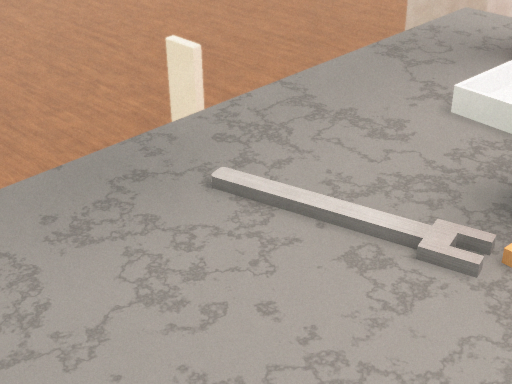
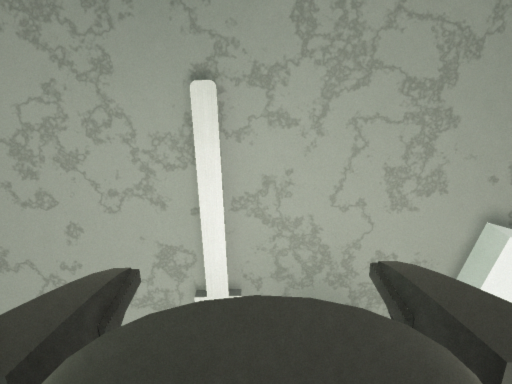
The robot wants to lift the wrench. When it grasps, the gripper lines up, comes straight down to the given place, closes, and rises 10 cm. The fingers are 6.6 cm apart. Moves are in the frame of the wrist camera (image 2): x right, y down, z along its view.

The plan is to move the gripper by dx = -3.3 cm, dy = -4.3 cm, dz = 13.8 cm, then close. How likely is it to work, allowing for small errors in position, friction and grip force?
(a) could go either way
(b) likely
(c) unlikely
a

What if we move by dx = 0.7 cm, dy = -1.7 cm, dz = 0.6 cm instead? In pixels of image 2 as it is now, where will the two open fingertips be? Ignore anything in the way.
[169, 215] and [384, 210]

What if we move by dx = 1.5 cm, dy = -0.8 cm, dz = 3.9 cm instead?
[209, 232] and [373, 228]
